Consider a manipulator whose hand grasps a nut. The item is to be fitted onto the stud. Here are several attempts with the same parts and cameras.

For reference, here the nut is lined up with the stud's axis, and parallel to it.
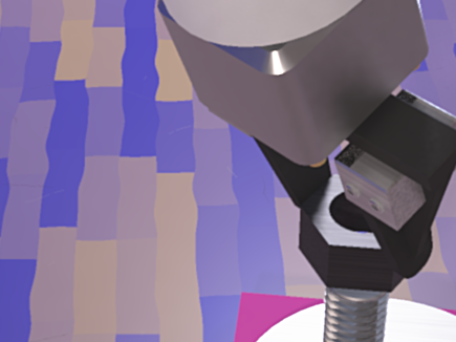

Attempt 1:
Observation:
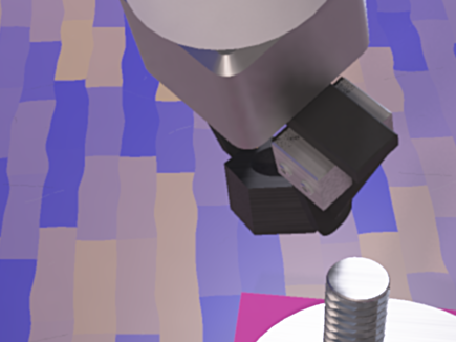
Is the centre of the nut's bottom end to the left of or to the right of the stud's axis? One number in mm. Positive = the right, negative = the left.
-22.7

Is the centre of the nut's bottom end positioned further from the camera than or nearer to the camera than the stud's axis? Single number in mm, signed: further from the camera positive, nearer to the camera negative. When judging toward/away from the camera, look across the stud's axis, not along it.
20.1

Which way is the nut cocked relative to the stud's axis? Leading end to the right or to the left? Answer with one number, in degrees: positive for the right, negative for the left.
8

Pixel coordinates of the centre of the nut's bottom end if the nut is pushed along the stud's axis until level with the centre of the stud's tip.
[287, 229]

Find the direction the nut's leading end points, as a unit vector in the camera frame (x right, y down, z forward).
[0.14, 0.87, 0.47]

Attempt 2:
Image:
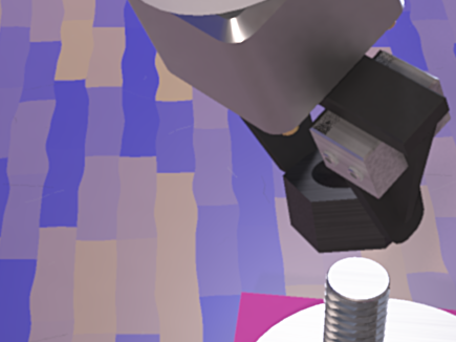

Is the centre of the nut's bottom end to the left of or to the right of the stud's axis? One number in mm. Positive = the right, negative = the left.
-2.4

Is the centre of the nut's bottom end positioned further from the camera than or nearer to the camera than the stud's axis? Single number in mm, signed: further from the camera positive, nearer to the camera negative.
-5.8

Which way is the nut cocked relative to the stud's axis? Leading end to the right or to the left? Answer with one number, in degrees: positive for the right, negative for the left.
10

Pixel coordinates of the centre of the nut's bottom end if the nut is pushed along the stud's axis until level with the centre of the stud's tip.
[349, 290]

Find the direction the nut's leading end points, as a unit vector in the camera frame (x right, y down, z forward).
[0.19, 0.87, 0.45]

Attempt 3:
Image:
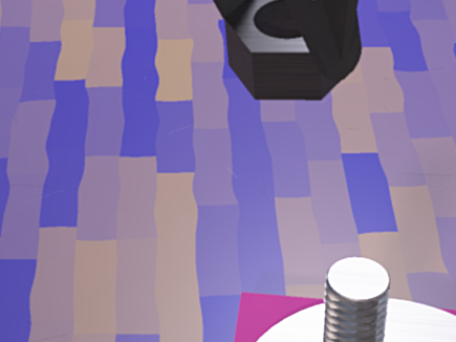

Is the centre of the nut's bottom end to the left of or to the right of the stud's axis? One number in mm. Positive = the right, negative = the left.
-23.1

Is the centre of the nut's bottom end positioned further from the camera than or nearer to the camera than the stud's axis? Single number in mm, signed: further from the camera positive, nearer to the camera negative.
20.3

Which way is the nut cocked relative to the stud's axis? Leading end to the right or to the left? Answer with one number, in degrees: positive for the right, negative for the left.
4

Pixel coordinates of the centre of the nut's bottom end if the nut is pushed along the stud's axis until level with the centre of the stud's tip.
[286, 229]

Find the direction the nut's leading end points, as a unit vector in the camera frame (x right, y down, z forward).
[0.11, 0.75, 0.65]

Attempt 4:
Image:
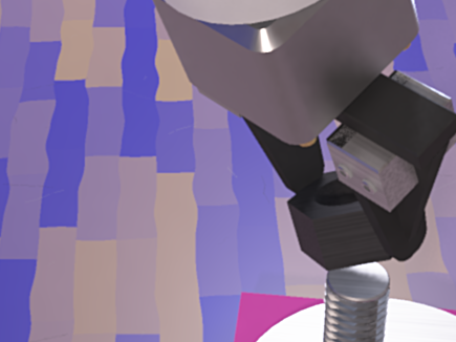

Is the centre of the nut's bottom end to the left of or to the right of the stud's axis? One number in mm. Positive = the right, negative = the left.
0.0

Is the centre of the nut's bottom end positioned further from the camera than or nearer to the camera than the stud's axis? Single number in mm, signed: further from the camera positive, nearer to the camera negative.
0.0

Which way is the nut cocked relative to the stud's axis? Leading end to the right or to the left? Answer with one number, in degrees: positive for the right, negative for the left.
18

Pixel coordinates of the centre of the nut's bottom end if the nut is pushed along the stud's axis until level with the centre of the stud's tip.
[358, 277]

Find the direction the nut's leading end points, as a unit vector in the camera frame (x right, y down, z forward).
[0.29, 0.90, 0.33]
